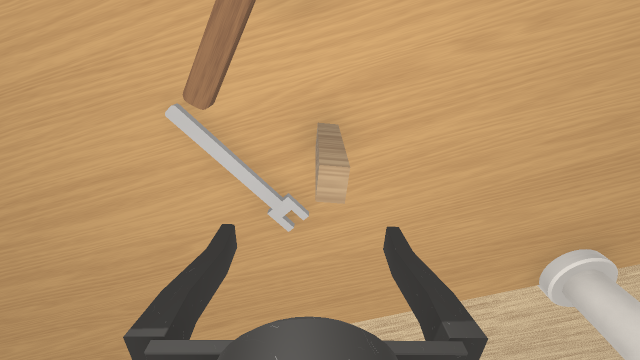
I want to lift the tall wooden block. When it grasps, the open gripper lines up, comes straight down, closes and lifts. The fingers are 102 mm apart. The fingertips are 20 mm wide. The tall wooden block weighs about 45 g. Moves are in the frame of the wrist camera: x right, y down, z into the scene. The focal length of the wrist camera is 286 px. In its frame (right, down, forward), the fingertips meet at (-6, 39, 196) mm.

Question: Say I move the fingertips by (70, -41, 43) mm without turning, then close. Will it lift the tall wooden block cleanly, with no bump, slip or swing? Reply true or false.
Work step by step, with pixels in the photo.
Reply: Open fingertips: (334, 177) and (455, 179)
Their height above the table: 85 mm
Way in: a finger hits the tall wooden block at (337, 182).
Answer: false
